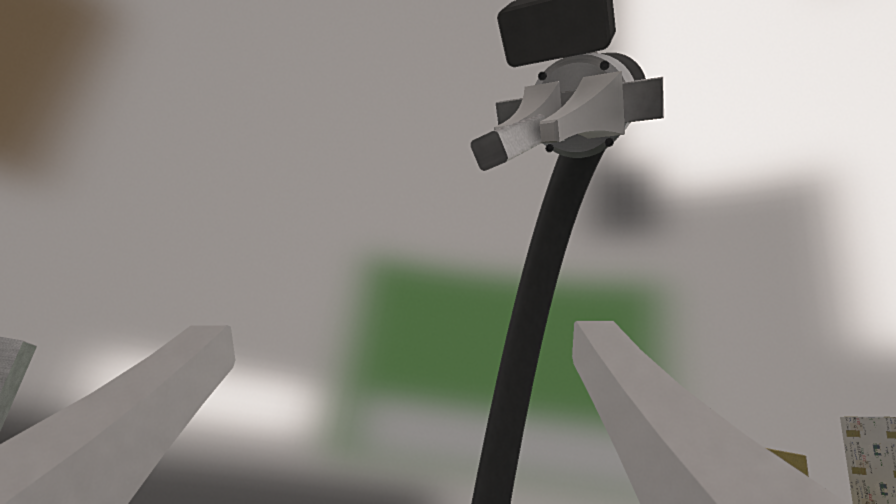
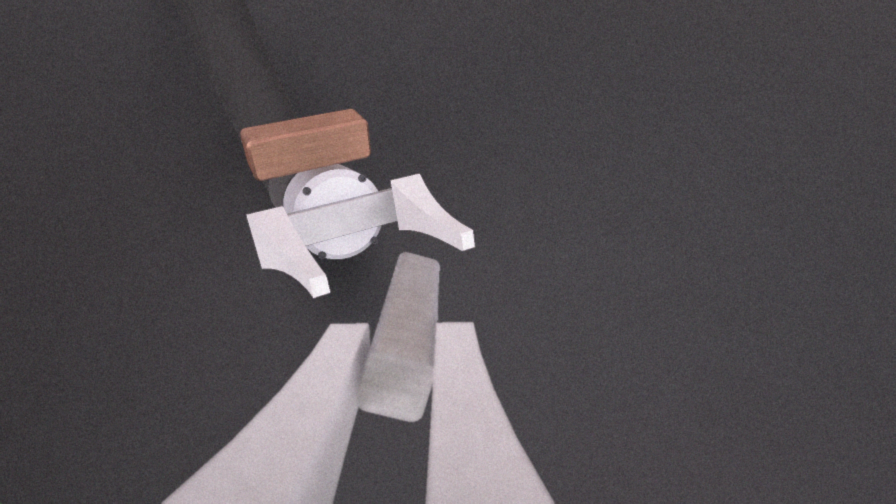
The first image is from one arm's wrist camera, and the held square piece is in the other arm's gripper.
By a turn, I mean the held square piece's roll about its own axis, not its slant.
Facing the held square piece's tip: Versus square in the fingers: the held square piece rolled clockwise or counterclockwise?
counterclockwise
